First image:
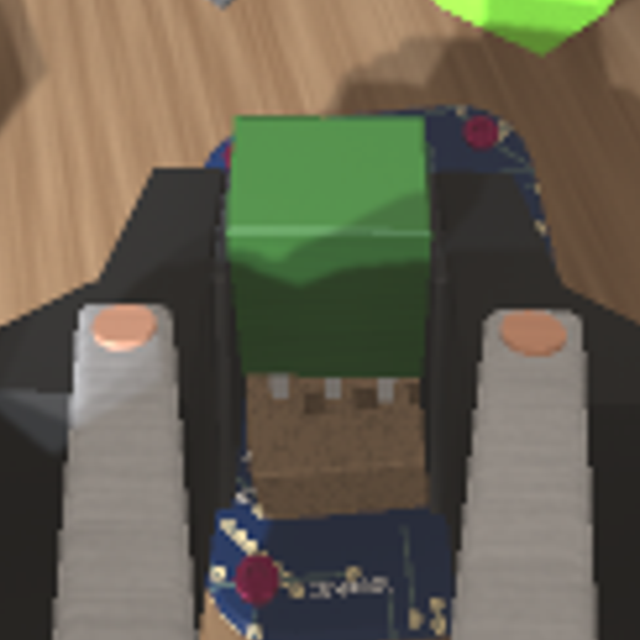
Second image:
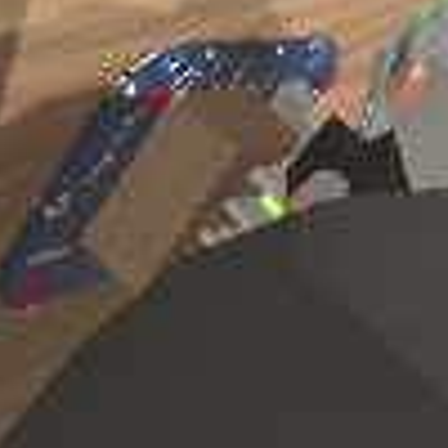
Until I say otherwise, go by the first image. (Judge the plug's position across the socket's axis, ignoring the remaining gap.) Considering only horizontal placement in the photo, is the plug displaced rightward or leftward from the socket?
It's displaced leftward.

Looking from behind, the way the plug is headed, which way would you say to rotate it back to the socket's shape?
Counterclockwise.

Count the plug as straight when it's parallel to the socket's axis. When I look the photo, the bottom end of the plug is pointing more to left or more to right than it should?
left

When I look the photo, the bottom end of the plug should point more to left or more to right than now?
right
